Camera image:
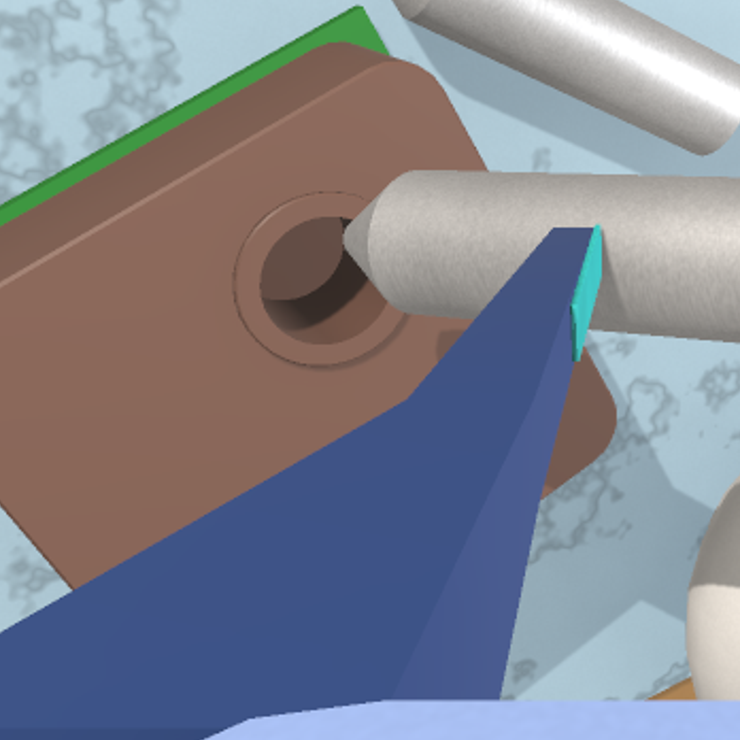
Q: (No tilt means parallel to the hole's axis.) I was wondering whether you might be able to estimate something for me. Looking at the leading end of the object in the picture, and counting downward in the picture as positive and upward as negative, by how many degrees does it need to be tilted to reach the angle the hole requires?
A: -4°

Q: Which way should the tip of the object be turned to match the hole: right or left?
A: Right

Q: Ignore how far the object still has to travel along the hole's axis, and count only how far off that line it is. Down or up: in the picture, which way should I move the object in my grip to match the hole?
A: down

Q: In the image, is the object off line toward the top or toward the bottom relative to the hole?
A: Toward the top

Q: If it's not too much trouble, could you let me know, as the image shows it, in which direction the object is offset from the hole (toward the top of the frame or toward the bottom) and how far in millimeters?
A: Toward the top of the frame, 12.7 mm
